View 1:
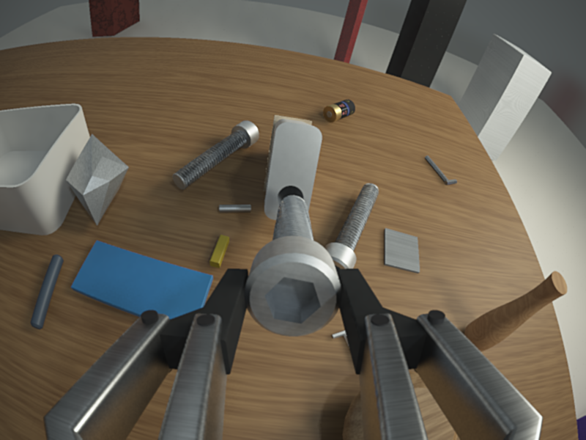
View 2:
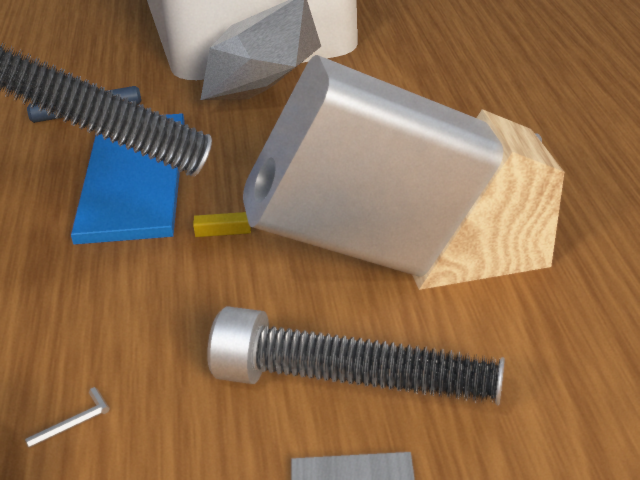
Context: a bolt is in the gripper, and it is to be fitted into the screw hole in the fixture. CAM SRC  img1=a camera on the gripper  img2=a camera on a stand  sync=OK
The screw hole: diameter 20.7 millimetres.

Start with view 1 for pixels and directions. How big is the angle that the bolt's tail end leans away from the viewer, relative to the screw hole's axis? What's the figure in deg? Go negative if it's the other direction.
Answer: -5

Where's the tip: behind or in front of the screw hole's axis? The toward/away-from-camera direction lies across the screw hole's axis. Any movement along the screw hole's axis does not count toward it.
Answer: In front
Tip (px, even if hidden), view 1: (292, 209)
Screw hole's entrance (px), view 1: (290, 198)
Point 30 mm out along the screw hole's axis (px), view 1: (292, 210)
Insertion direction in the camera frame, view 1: [-0.06, -0.35, 0.93]
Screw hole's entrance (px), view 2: (264, 180)
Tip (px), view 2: (201, 156)
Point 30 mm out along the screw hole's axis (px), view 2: (201, 159)
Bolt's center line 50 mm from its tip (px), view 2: (90, 107)
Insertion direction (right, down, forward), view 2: [0.87, 0.26, 0.42]
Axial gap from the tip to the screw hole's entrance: 30.4 mm
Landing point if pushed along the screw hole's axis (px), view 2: (266, 177)
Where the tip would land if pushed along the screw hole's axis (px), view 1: (290, 196)

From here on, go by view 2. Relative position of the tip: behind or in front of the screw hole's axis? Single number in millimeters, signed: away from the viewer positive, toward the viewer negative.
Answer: -0.5

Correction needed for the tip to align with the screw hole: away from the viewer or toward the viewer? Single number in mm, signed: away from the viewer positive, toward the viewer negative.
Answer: 0.5

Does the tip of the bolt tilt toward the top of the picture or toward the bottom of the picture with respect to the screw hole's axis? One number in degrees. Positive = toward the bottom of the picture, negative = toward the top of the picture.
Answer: 6

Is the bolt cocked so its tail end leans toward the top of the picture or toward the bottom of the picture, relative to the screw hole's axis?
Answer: Up
